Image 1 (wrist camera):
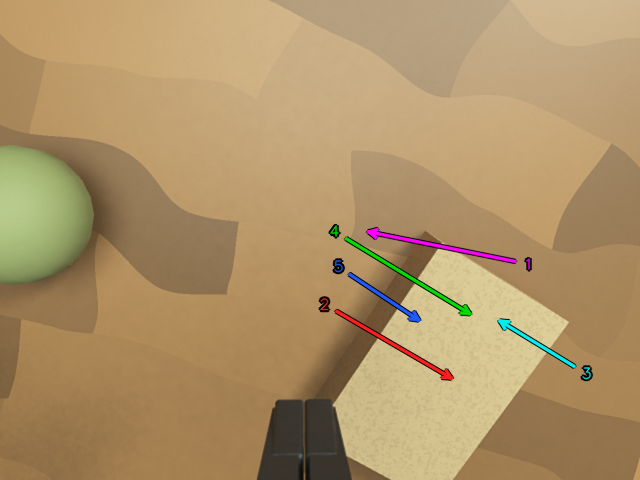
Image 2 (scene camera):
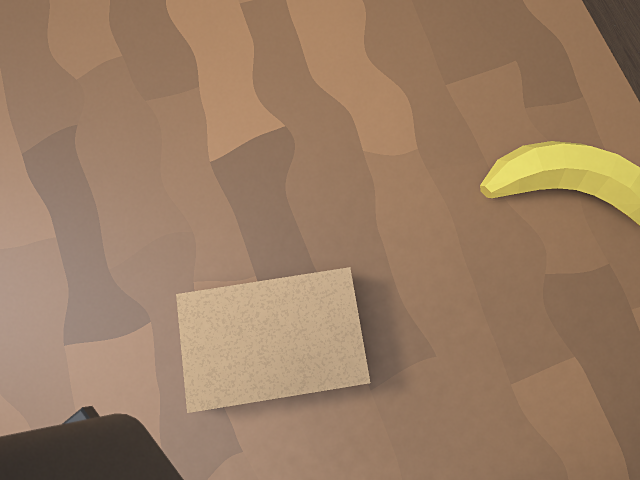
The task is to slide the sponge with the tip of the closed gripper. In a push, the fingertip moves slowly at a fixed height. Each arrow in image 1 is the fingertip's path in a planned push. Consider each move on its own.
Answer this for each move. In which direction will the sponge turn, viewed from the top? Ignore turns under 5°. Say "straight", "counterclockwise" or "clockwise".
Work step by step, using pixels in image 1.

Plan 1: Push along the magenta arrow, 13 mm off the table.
Center of mass: (430, 365)
Path: (515, 261) to (368, 231)
Looking along the push, its line passes 59 mm right of the center of mass.
Pushing on the right turns it counterclockwise.
Answer: counterclockwise

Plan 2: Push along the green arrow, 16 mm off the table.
Center of mass: (430, 365)
Path: (346, 238) to (469, 313)
Looking along the push, its line passes 32 mm left of the center of mass.
Pushing on the left turns it clockwise.
Answer: clockwise

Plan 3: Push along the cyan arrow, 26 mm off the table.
Center of mass: (430, 365)
Path: (574, 366) to (500, 321)
Looking along the push, its line passes 38 mm right of the center of mass.
Pushing on the right turns it counterclockwise.
Answer: counterclockwise
